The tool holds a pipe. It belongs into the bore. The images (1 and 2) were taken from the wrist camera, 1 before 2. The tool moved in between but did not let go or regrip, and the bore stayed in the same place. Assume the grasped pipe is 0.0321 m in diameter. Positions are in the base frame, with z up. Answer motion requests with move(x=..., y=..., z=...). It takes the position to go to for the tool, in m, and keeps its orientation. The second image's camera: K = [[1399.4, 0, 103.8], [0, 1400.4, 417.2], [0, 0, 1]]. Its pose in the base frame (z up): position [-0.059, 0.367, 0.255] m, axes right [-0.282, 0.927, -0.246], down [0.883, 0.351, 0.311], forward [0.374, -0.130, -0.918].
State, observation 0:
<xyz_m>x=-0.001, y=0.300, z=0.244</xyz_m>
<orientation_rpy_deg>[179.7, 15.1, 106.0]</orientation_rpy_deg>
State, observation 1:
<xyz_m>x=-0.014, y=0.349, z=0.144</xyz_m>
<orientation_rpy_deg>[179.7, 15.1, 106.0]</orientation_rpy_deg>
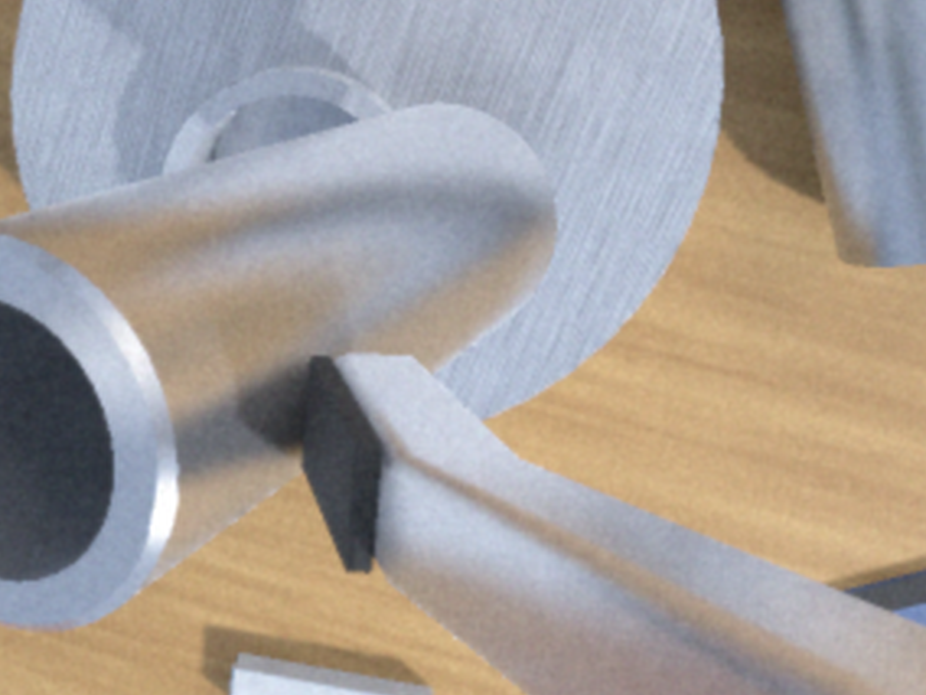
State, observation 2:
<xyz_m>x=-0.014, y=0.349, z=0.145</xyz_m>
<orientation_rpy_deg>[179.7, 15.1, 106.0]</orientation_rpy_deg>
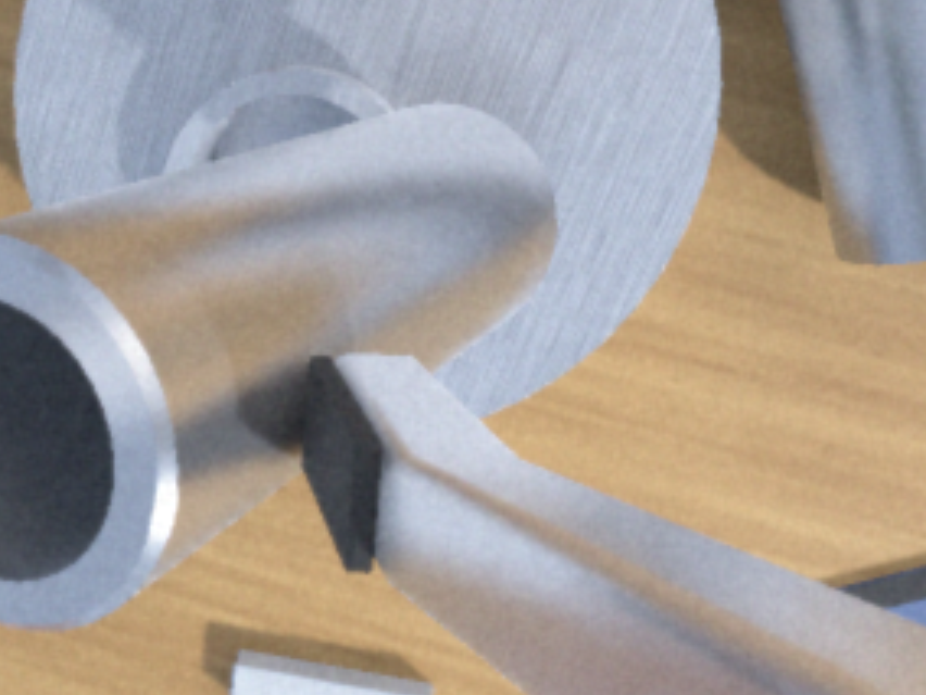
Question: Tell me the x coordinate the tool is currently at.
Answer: -0.014
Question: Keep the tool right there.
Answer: move(x=-0.014, y=0.349, z=0.145)
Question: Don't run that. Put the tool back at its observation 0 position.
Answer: move(x=-0.001, y=0.300, z=0.244)
